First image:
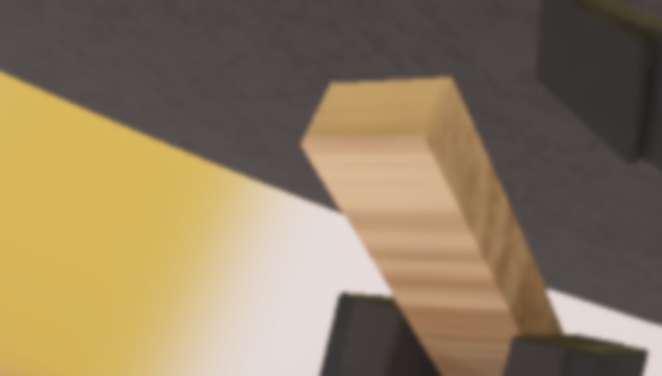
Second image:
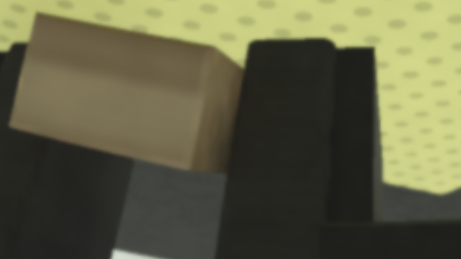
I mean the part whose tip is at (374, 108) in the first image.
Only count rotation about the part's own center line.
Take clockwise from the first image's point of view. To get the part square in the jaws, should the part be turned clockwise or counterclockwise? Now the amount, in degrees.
clockwise, 11°

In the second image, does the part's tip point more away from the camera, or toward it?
away

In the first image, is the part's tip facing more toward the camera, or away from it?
toward

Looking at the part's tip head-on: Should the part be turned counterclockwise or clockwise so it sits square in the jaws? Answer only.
clockwise

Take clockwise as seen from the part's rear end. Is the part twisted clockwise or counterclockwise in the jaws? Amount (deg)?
clockwise, 11°

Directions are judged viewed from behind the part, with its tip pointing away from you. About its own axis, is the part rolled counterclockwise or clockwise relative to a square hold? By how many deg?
clockwise, 11°
